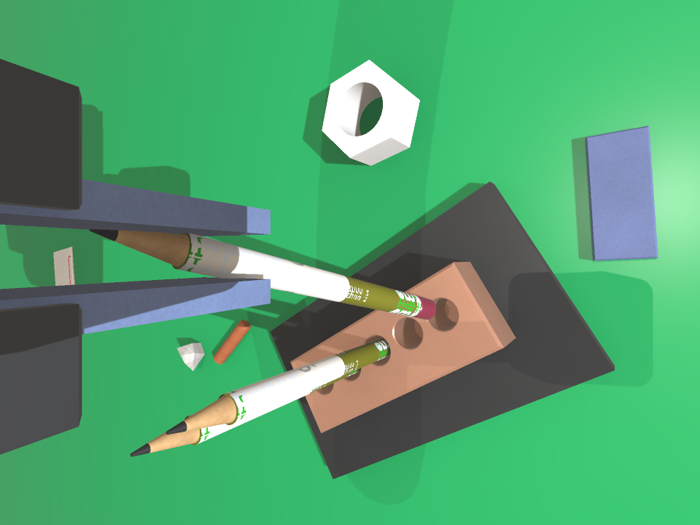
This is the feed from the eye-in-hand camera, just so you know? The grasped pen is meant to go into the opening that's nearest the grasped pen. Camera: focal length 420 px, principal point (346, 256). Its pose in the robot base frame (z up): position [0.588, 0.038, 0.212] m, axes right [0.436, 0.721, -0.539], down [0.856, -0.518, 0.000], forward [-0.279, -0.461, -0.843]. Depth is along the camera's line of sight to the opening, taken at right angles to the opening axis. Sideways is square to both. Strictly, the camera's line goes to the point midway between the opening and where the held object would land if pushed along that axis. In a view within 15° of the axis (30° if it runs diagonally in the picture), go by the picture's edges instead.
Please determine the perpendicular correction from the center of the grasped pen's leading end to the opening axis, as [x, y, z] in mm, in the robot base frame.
[4.0, 3.1, 0.0]
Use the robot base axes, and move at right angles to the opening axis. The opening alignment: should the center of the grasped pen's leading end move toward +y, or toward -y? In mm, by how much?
+y, 3.1 mm
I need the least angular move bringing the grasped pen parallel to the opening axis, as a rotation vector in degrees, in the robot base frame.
[-1, 15, 0]
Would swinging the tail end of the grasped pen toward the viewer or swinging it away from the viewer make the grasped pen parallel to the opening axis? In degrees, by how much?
toward, 4°
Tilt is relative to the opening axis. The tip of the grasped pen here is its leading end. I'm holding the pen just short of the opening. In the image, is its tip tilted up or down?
Down
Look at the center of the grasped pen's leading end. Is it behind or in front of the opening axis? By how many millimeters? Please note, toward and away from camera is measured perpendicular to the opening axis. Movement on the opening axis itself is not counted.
behind, 3.8 mm
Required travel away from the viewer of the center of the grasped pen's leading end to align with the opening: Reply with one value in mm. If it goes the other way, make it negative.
-3.8
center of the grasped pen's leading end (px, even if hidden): (428, 309)
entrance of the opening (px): (441, 314)
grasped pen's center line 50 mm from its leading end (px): (343, 289)
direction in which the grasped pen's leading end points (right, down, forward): [0.65, 0.21, 0.73]
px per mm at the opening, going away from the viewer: 2.5
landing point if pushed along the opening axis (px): (430, 309)
